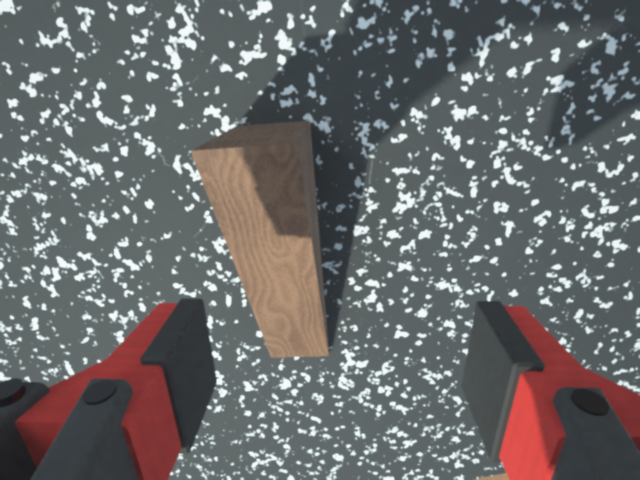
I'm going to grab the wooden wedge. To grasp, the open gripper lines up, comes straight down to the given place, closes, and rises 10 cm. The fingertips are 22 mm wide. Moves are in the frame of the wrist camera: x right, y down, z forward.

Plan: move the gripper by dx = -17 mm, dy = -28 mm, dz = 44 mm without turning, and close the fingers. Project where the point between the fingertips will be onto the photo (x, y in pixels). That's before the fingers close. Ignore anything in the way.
[282, 229]

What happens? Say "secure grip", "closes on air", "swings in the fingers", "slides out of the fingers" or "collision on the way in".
secure grip

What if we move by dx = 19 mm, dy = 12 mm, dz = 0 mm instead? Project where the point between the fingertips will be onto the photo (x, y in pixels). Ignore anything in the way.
[419, 396]

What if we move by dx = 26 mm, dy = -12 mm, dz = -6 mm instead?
[456, 295]
